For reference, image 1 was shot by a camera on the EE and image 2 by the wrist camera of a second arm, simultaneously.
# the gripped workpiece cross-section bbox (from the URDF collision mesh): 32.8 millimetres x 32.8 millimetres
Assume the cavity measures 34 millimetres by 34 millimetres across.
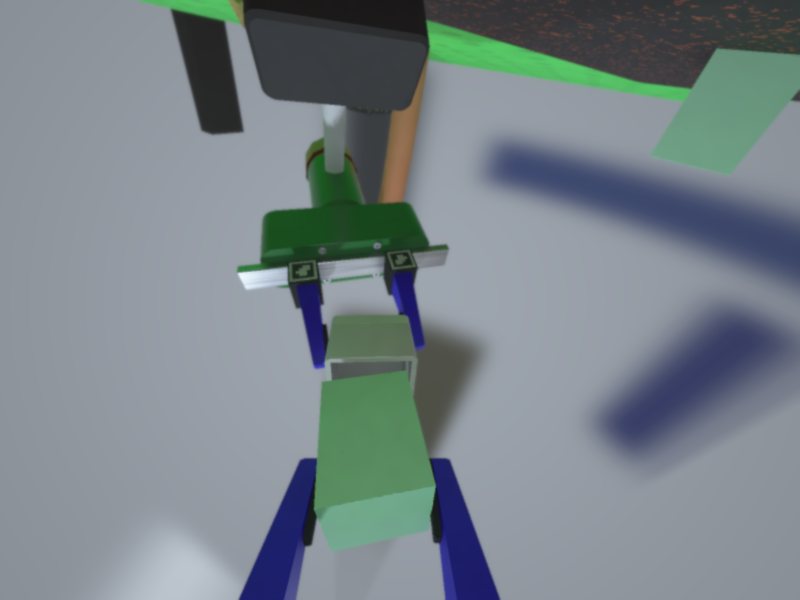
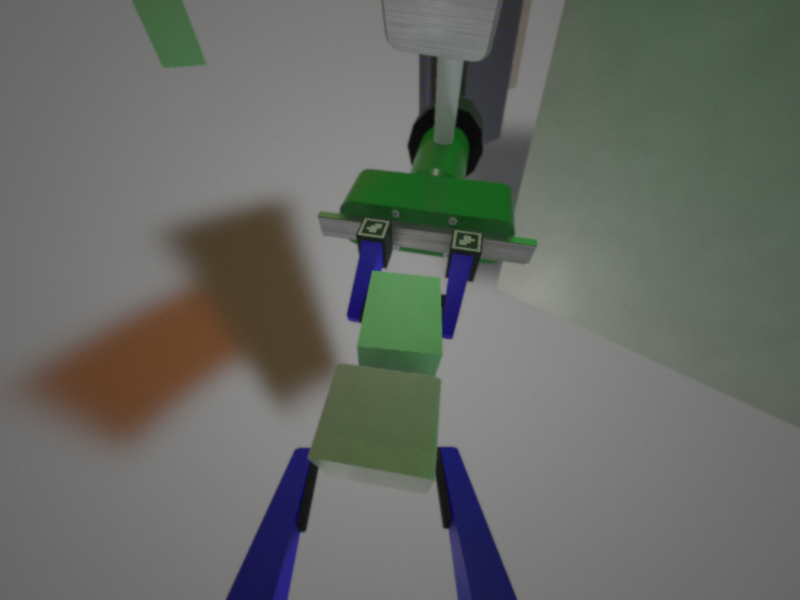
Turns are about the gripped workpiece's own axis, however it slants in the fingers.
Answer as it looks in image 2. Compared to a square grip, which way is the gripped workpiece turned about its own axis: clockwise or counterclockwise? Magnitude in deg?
4 degrees clockwise
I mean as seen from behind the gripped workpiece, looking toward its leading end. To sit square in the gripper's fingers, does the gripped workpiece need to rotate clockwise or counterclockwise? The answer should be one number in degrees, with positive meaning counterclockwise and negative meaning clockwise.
-4
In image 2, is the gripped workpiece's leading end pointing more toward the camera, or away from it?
Toward
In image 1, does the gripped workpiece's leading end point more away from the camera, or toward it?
Away
